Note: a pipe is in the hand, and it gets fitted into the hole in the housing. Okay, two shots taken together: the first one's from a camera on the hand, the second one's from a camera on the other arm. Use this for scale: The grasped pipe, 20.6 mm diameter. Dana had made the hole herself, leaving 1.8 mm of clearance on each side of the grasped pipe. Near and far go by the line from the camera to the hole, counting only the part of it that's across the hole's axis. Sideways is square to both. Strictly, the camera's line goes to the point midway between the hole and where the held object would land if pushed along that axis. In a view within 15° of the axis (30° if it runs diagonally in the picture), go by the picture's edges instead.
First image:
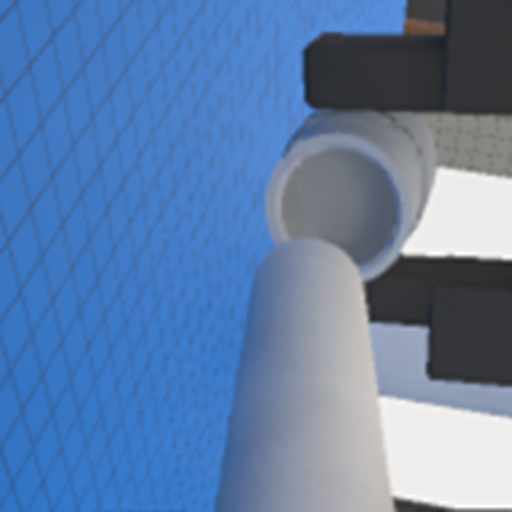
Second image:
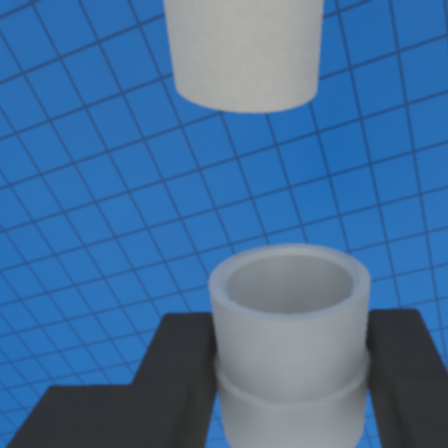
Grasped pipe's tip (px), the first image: (307, 295)
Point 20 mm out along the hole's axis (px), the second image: (286, 167)
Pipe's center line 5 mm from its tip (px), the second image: (246, 45)
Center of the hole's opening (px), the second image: (289, 276)
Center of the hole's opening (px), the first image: (337, 212)
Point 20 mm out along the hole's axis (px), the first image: (319, 244)
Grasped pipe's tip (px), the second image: (247, 84)
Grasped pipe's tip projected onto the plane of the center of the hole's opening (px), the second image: (261, 277)
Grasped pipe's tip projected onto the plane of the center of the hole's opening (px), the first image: (337, 239)
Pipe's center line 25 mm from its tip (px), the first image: (306, 343)
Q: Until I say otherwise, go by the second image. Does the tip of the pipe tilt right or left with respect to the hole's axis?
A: Left
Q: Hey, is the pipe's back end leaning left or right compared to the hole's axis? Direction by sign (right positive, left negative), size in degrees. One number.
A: 2.9
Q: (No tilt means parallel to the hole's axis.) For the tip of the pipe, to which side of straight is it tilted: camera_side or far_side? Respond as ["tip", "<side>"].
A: ["tip", "far_side"]
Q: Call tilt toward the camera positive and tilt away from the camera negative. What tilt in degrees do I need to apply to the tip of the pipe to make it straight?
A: +11.6°
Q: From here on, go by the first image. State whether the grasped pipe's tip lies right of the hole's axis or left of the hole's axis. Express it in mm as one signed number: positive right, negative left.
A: 3
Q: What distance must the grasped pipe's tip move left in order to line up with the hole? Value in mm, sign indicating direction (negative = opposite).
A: 3
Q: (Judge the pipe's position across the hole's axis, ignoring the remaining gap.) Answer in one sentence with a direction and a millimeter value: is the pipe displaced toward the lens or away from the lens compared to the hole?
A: It is displaced 5 mm away from the lens.
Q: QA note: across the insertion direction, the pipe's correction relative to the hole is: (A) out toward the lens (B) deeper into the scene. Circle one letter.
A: A
